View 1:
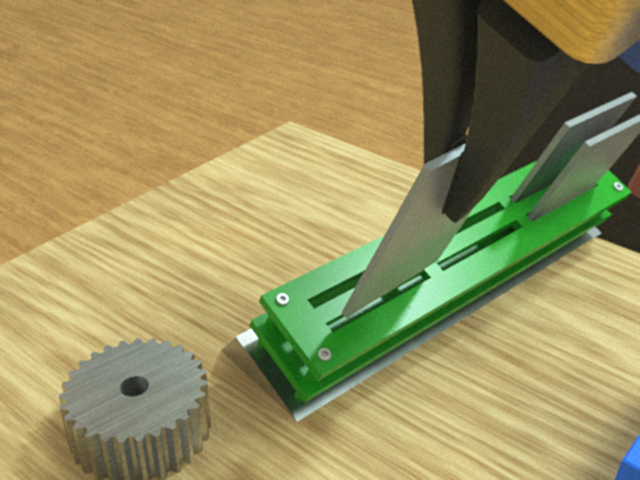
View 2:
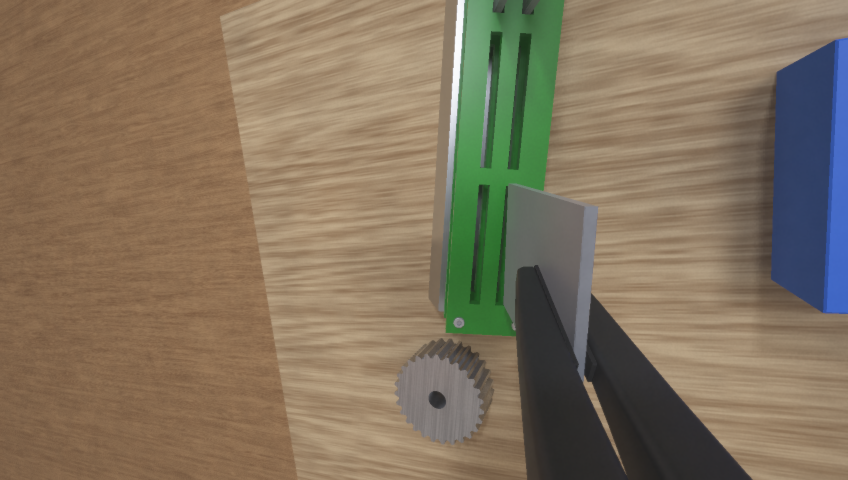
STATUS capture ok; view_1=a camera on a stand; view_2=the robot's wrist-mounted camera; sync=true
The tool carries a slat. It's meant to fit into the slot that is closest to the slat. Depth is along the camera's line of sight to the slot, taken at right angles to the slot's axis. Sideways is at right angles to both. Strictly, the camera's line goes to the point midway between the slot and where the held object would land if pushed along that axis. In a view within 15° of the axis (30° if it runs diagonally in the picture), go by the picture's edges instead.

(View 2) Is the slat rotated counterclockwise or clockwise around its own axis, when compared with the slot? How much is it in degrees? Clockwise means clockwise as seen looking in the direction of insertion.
counterclockwise, 3°
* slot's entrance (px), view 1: (380, 299)
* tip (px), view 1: (391, 285)
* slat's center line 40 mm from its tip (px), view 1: (432, 220)
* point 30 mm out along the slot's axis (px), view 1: (409, 253)
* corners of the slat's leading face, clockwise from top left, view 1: (340, 313), (432, 255), (437, 261), (346, 318)
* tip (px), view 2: (509, 245)
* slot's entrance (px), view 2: (505, 247)
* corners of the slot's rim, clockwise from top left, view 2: (506, 185), (517, 186), (505, 305), (495, 305)
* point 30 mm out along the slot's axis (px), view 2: (522, 265)
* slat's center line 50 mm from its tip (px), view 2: (544, 282)
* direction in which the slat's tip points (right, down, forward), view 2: [0.00, -0.19, 0.98]
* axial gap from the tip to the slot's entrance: 7.4 mm
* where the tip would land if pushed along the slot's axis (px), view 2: (505, 242)
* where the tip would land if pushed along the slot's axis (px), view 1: (385, 296)

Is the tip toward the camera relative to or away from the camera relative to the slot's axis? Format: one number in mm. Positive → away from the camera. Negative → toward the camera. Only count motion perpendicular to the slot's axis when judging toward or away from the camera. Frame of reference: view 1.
2.3

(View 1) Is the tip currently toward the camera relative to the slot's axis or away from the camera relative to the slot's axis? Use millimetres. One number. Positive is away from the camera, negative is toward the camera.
2.3
